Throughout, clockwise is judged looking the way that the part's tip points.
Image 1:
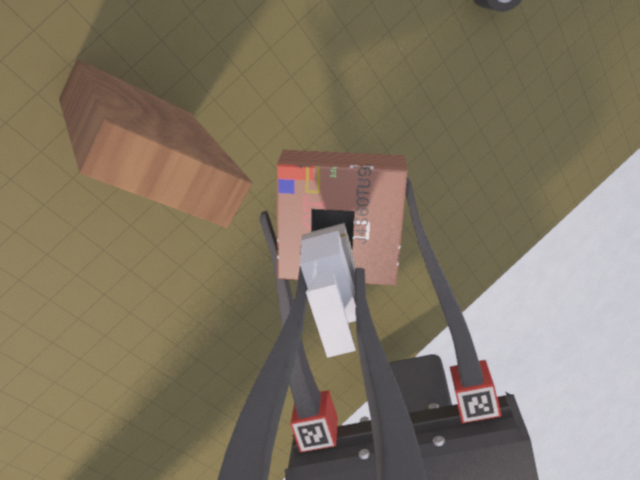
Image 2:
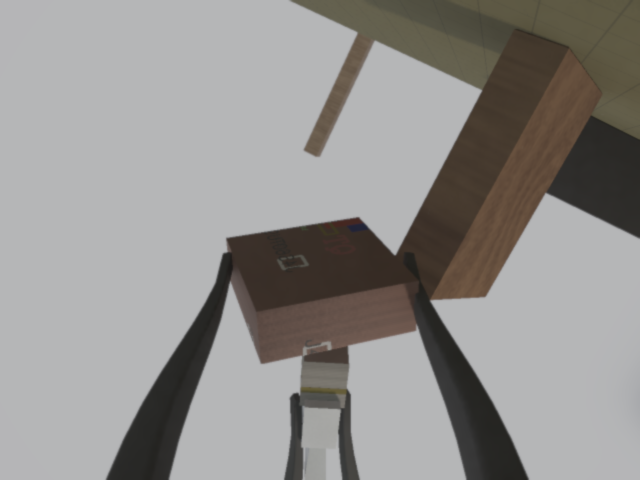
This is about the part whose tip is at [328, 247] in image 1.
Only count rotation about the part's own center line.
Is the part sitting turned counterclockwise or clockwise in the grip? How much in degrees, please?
Counterclockwise, 18°
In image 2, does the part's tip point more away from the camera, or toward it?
Toward
